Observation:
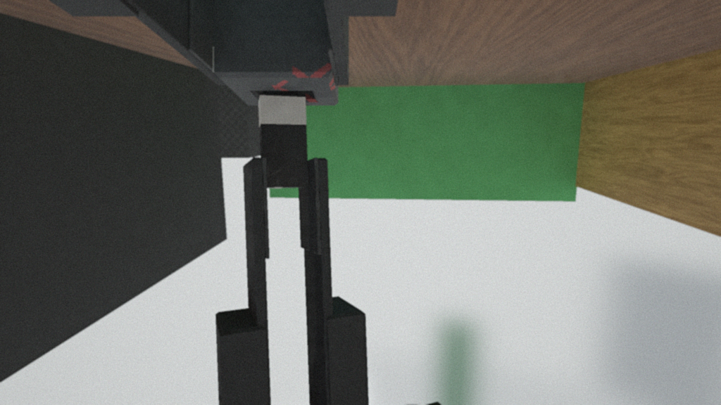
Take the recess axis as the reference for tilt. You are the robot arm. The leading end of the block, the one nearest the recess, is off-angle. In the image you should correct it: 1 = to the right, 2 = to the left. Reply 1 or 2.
1
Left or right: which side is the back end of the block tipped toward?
Right
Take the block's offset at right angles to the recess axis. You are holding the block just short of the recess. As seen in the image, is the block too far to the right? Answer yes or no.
No
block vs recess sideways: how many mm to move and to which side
1.4 mm, right
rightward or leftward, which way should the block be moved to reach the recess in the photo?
rightward
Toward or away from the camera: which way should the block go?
Away from the camera
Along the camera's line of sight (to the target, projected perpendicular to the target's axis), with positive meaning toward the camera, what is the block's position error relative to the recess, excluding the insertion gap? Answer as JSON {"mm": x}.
{"mm": 2.5}
